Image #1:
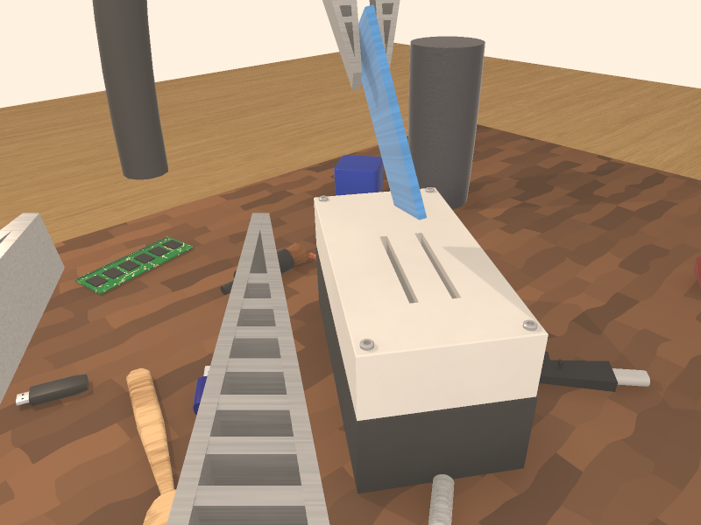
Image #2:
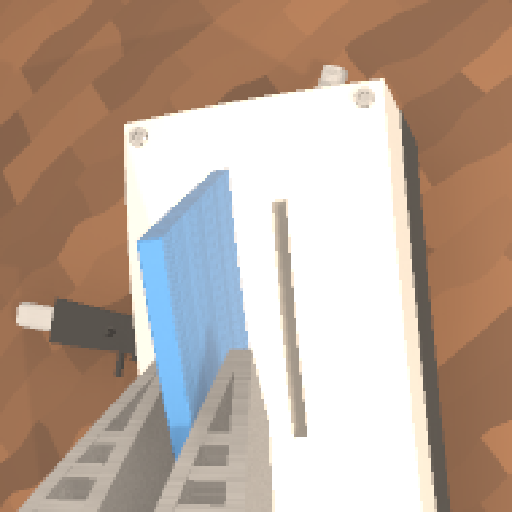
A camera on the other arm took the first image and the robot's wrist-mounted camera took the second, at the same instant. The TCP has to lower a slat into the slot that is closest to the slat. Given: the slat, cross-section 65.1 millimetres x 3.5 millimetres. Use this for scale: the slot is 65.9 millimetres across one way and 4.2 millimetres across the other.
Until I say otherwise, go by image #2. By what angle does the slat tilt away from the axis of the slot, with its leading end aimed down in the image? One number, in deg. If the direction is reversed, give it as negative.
-16.4
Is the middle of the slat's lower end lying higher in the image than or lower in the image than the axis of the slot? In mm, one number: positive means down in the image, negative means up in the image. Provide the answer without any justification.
-2.2
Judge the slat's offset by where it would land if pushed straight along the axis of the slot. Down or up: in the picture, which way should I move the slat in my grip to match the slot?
down
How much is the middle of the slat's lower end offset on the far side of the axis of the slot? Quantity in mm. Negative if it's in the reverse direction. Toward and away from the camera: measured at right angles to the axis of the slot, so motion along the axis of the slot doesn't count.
4.6
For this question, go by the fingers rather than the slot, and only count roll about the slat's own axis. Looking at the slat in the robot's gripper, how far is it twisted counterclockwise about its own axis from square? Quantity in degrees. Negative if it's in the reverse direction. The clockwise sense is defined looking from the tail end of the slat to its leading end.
1.4
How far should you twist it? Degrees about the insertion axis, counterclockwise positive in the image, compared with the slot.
+2.0
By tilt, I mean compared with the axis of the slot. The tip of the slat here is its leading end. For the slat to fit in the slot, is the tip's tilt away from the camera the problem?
Yes
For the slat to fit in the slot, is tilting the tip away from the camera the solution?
No
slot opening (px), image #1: (397, 266)
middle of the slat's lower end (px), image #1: (408, 211)
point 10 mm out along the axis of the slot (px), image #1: (397, 248)
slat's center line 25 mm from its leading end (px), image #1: (395, 158)
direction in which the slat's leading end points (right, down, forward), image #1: [0.27, 0.94, 0.20]
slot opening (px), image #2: (288, 318)
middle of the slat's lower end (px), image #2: (236, 304)
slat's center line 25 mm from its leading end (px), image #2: (226, 336)
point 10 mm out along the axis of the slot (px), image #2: (278, 317)
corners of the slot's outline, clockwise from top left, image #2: (272, 201), (286, 199), (307, 436), (293, 437)
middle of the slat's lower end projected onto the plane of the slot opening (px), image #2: (273, 308)
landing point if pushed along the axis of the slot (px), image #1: (406, 268)
